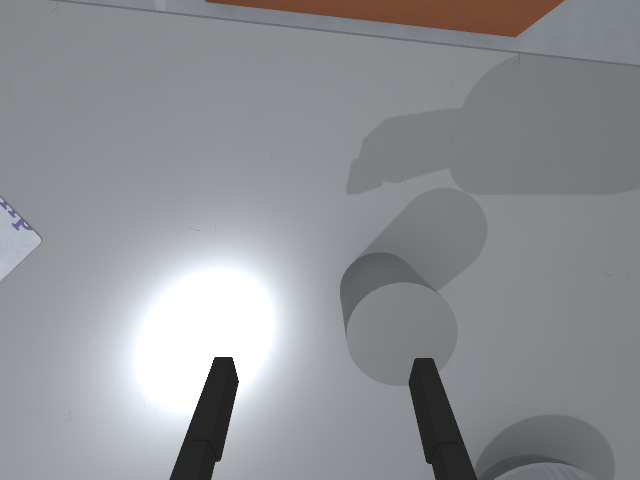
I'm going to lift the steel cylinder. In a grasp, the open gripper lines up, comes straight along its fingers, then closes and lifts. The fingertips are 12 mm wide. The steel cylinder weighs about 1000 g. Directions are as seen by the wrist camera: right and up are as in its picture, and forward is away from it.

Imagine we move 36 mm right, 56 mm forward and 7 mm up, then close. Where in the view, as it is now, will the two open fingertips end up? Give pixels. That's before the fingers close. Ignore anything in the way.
[334, 313] and [451, 313]

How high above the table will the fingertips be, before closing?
45 mm

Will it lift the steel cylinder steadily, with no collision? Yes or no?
Yes

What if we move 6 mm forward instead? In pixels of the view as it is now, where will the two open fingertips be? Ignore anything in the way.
[240, 362] and [406, 363]

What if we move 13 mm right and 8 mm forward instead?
[278, 360] and [441, 361]

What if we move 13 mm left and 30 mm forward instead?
[223, 341] and [361, 342]

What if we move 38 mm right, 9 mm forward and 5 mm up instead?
[344, 347] and [506, 348]
